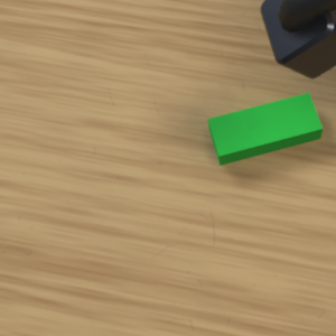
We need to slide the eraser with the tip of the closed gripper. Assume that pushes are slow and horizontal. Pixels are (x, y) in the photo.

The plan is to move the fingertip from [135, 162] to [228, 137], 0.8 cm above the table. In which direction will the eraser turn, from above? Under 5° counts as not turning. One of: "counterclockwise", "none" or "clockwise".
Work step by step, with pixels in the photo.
In the photo, it goes mostly right.
The center of mass is at [264, 128].
The push's line passes through the center of mass.
Pushing right, through the center of mass, slides it with almost no turn.
Answer: none
